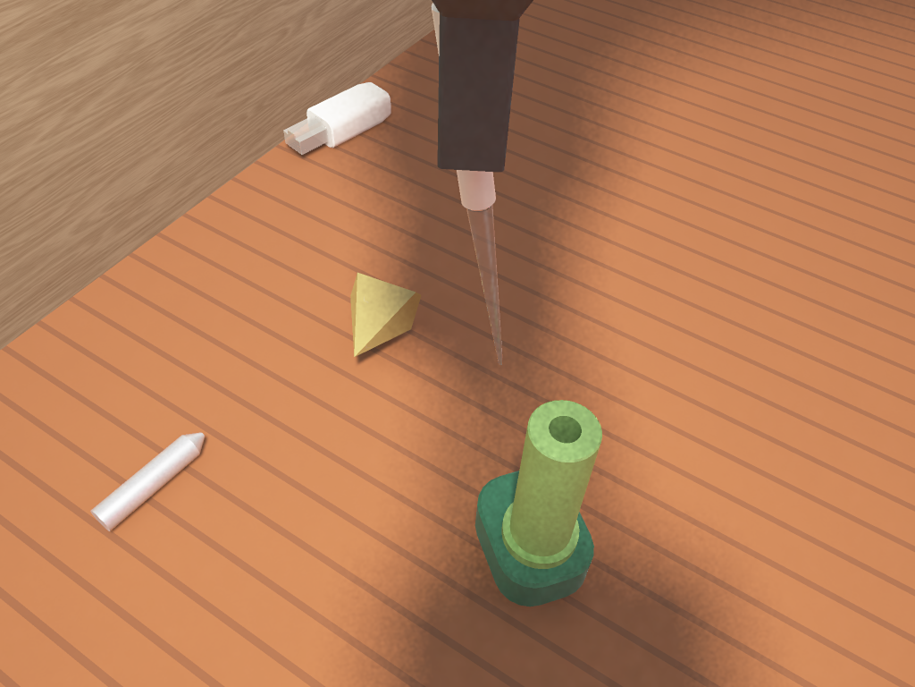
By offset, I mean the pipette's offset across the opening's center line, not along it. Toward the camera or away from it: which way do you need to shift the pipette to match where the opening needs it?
Toward
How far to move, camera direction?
13.6 mm toward the camera.
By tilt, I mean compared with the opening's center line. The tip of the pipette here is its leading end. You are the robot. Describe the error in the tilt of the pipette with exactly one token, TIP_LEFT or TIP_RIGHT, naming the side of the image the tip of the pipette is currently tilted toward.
TIP_RIGHT
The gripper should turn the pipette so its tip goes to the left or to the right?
So the tip goes to the left.
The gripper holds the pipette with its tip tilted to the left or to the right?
The tip is tilted to the right.
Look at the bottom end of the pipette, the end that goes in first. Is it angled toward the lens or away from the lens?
toward
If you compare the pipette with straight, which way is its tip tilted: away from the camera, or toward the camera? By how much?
Toward the camera, 1.7 degrees
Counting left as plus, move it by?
-17.3 mm
